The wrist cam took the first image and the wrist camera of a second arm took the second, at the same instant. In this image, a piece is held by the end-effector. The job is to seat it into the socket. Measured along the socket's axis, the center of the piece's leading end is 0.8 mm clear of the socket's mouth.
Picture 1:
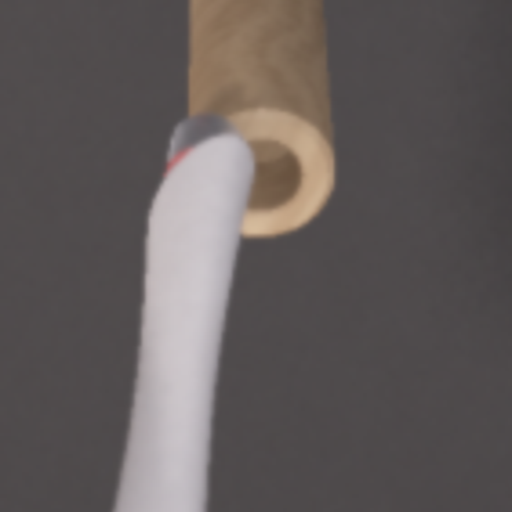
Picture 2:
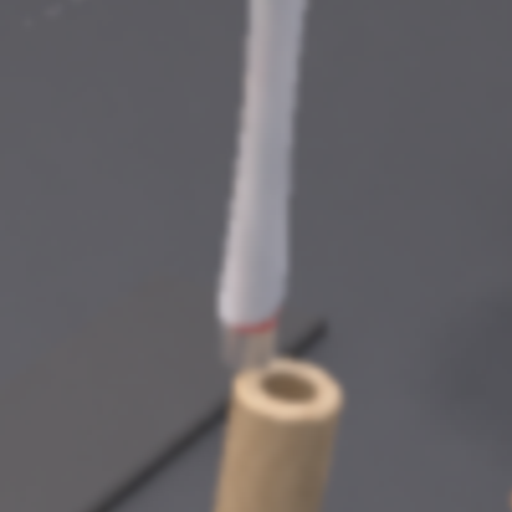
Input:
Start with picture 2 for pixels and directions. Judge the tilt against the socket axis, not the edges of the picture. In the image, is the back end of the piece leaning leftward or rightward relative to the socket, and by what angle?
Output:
Leftward, 4°
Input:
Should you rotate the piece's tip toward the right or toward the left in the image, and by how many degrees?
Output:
Toward the left, 4°
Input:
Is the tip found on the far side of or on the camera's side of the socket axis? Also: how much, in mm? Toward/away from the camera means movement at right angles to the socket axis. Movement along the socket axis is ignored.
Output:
1.8 mm to the far side
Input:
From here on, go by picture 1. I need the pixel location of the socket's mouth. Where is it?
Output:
(261, 178)
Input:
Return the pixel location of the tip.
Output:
(207, 143)
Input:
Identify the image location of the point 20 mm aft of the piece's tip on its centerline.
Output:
(178, 361)
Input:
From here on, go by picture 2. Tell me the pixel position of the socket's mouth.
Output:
(289, 386)
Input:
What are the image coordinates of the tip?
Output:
(247, 358)
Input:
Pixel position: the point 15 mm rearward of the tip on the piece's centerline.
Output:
(261, 188)
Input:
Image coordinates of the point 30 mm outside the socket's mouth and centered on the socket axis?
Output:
(351, 27)
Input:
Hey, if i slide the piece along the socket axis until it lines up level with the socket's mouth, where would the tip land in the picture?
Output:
(245, 367)
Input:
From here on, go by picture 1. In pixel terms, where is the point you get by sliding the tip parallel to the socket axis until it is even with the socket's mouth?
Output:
(207, 136)
